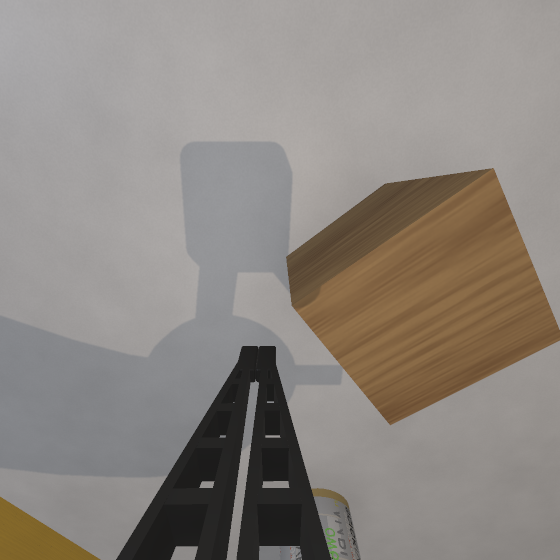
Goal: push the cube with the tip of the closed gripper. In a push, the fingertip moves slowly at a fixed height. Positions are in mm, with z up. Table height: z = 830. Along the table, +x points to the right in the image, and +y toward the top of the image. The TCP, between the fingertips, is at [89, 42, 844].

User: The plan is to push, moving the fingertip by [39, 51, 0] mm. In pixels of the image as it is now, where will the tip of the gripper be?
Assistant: [351, 247]

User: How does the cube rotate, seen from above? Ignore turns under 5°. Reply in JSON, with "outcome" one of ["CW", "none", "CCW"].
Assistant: {"outcome": "CW"}
